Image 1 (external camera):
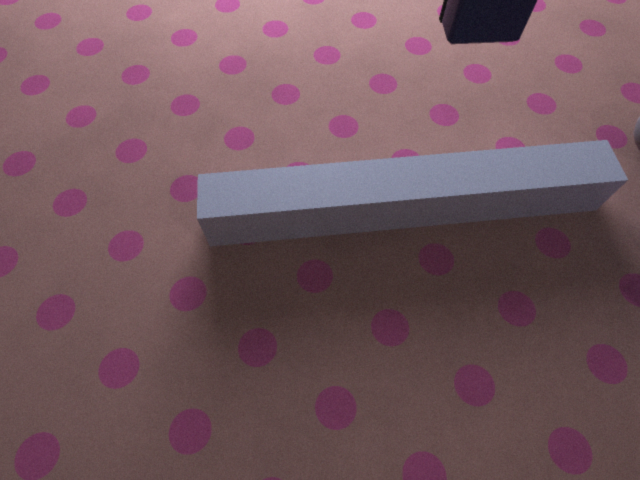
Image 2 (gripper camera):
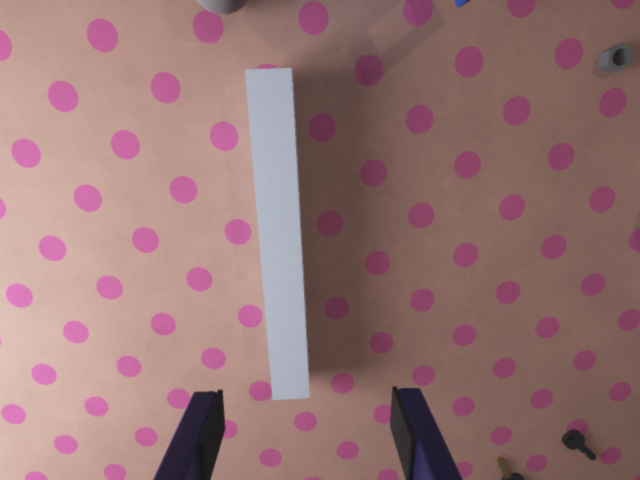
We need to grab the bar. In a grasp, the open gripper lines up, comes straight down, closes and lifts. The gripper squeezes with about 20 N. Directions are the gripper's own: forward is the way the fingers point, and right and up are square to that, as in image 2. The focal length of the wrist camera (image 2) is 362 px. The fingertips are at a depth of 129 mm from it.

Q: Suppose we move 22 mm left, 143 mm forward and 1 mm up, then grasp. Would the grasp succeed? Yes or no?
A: Yes

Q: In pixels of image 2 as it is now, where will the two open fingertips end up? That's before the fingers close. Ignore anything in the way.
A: [238, 271] and [318, 271]

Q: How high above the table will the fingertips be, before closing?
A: 20 mm
